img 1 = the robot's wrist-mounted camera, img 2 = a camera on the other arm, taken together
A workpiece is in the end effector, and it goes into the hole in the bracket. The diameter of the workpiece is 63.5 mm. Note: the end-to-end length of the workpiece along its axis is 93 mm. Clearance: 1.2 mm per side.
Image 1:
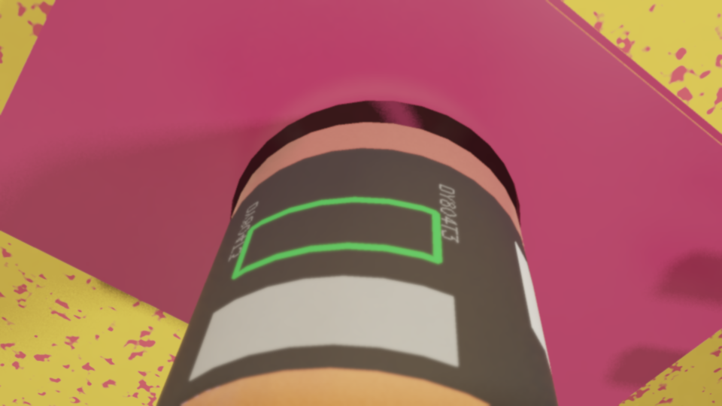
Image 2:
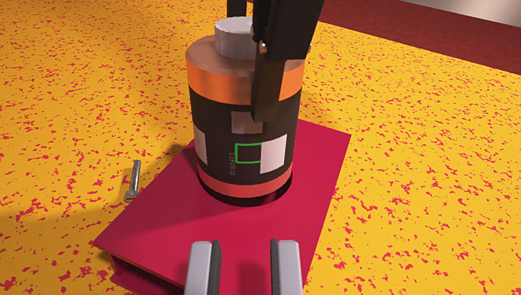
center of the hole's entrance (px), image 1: (375, 234)
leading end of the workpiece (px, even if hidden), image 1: (375, 245)
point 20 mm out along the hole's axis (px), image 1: (377, 290)
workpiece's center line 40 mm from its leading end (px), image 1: (363, 385)
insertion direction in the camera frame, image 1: [0.00, -0.53, 0.85]
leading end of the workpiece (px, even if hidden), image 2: (244, 166)
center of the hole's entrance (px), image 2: (245, 169)
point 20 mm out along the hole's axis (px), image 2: (247, 147)
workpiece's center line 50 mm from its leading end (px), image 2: (245, 101)
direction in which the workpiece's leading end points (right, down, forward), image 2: [-0.04, 0.79, 0.61]
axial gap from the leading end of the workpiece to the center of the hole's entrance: 3.4 mm
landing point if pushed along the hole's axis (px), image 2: (244, 169)
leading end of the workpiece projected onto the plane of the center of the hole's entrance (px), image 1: (375, 236)
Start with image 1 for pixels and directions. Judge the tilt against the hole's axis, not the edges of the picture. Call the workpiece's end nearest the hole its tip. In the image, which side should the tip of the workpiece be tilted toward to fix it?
Left
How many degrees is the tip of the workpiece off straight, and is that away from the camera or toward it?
1.9°, toward the camera
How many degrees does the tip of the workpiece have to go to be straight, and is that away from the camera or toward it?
1.9°, away from the camera
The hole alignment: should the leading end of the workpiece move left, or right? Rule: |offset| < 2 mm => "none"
none
